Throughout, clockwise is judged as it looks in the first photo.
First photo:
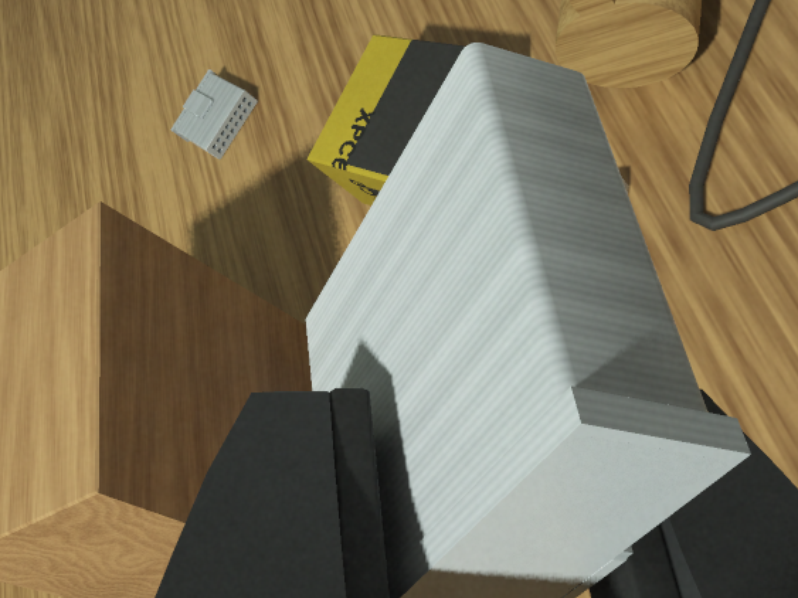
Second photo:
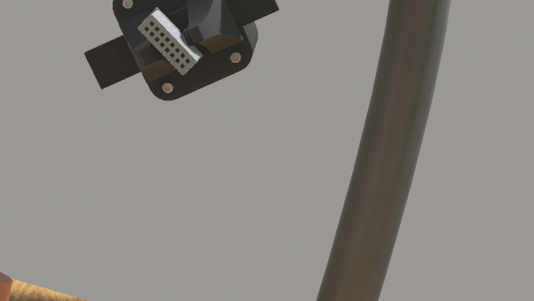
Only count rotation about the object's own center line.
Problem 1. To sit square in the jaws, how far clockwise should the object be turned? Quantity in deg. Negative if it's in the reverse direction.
-19.5
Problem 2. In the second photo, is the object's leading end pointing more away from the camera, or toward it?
Toward
